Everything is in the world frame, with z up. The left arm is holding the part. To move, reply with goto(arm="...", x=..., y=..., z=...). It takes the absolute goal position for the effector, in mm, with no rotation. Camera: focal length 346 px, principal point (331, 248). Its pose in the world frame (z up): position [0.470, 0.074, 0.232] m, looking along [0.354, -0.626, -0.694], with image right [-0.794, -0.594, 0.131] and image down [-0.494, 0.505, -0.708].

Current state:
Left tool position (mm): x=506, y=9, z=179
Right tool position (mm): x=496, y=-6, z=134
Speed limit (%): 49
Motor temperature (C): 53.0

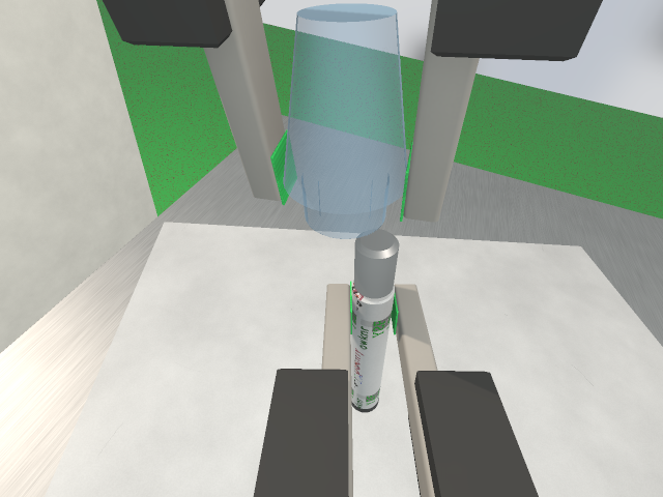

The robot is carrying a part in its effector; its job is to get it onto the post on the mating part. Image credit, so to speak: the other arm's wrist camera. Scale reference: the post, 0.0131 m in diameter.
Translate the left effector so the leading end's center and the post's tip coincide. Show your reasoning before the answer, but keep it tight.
Now at x=506, y=9, z=179
Move by x=-9, y=-7, z=-9
x: 506 - 9 = 497
y: 9 - 7 = 2
z: 179 - 9 = 170
So: goto(arm="left", x=497, y=2, z=170)
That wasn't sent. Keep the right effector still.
goto(arm="right", x=496, y=-6, z=134)
